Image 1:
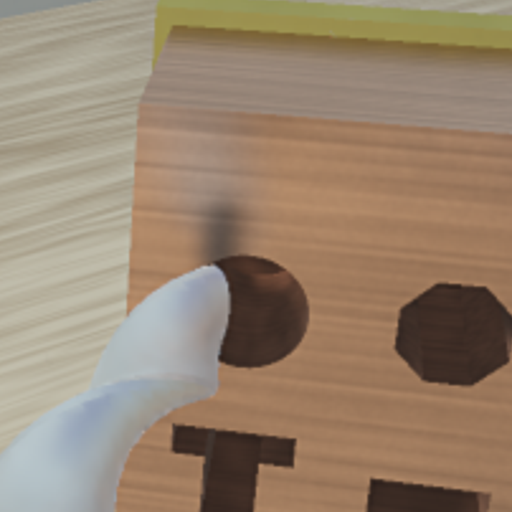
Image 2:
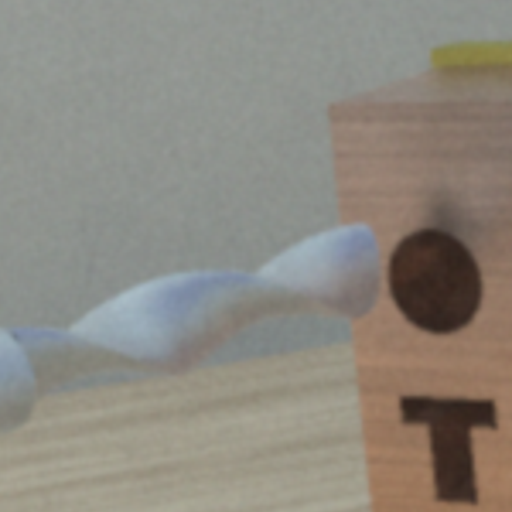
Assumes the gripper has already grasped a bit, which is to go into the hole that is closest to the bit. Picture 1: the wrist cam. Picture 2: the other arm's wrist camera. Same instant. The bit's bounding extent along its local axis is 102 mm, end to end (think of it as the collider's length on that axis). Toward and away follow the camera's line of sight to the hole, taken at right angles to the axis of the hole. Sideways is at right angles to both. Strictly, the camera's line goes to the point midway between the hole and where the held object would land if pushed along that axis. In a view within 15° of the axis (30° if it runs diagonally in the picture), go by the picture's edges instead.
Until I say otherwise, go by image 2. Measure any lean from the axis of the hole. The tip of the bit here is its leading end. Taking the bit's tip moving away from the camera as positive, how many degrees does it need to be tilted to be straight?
11°

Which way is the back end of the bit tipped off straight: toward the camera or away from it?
The back end is tipped away from the camera.

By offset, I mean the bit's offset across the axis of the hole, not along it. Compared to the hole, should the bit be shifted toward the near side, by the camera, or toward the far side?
Toward the near side, 2.0 mm.

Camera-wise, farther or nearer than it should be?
Farther

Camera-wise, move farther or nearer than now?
Nearer

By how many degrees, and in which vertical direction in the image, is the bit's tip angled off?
5° down

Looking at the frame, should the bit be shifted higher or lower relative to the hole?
Lower

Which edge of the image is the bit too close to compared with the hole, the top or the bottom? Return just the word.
top
